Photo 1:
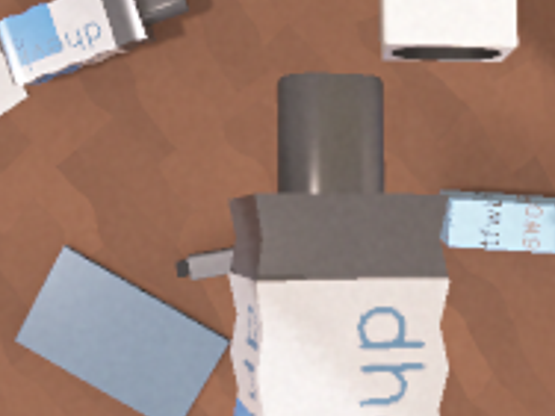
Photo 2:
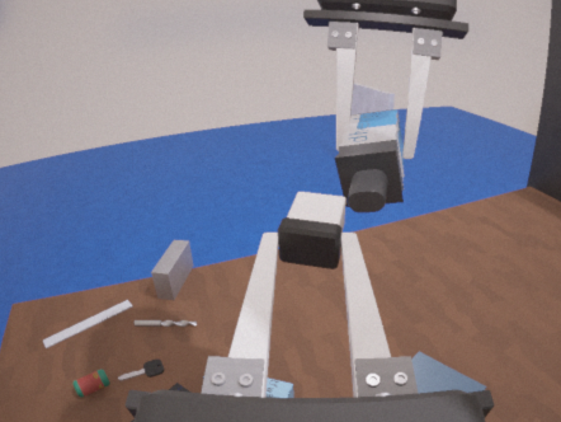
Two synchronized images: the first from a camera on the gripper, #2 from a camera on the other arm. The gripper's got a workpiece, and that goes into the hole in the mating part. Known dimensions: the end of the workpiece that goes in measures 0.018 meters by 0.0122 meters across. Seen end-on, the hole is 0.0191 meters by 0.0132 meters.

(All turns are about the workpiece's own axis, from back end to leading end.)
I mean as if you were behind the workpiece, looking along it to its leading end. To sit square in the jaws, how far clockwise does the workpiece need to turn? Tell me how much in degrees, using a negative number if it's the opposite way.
-14
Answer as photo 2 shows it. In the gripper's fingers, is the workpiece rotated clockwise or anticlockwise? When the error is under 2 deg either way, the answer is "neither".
anticlockwise
